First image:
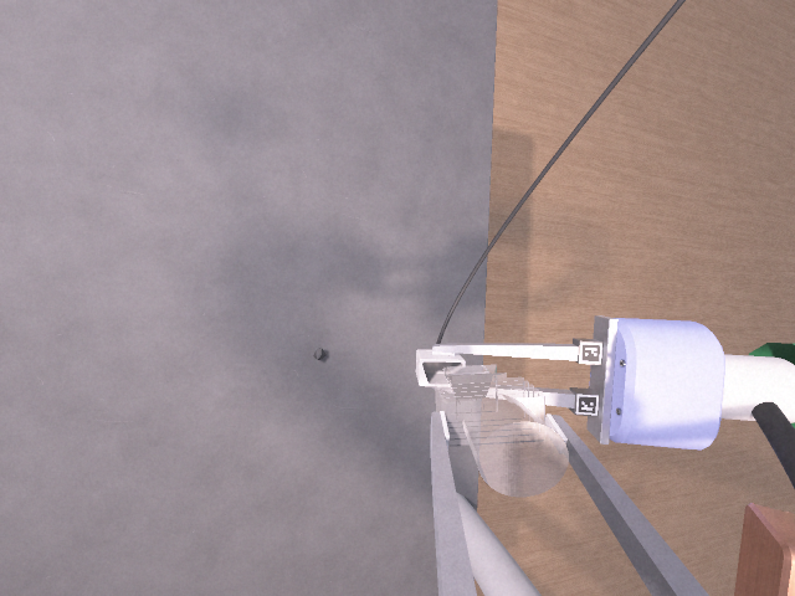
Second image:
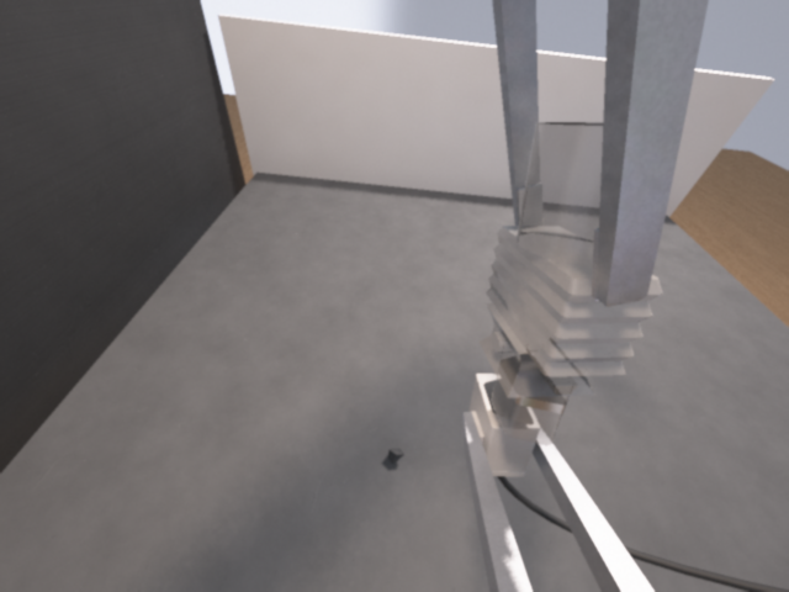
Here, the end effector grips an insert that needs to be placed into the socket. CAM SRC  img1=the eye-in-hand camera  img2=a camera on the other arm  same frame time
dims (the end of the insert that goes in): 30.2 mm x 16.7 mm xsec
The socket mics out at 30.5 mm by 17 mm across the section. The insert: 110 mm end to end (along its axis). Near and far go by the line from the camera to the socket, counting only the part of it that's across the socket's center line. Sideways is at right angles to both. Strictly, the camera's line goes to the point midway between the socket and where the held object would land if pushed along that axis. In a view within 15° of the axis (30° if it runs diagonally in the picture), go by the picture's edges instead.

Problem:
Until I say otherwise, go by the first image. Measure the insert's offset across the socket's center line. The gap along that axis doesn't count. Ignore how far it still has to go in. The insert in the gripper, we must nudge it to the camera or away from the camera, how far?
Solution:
To the camera, 8.9 mm.
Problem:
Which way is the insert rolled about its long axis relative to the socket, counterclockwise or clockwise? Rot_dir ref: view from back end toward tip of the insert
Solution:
Counterclockwise
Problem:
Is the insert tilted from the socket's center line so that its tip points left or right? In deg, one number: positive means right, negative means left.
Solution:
0
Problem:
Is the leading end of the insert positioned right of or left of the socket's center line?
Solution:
Right
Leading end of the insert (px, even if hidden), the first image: [463, 376]
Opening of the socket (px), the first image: [442, 373]
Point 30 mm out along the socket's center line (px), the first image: [449, 386]
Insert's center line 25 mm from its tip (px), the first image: [471, 387]
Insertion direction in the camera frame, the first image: [-0.01, -0.06, 1.00]
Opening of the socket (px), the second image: [505, 398]
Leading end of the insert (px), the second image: [516, 417]
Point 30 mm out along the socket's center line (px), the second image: [518, 346]
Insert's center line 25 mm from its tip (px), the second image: [529, 371]
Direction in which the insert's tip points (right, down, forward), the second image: [-0.03, 0.89, 0.46]
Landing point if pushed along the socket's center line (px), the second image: [514, 424]
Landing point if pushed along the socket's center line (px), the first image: [462, 374]
